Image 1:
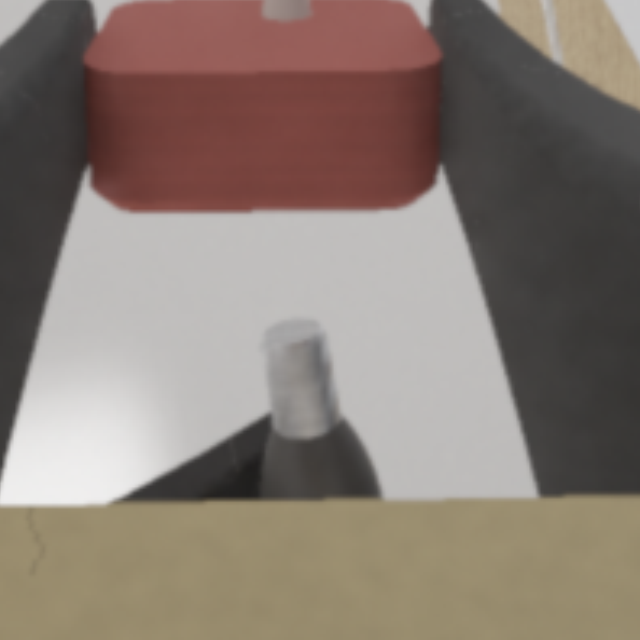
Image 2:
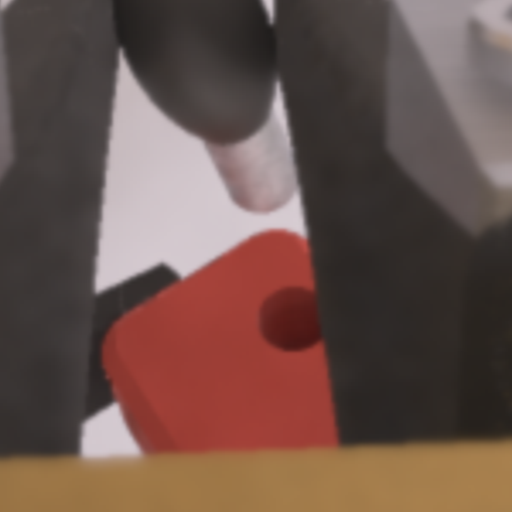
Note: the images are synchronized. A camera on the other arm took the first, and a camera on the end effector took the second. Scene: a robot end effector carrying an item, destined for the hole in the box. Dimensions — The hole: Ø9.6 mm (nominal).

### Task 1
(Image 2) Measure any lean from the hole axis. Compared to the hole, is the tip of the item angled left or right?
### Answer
Right.
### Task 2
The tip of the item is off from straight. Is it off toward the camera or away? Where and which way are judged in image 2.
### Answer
toward
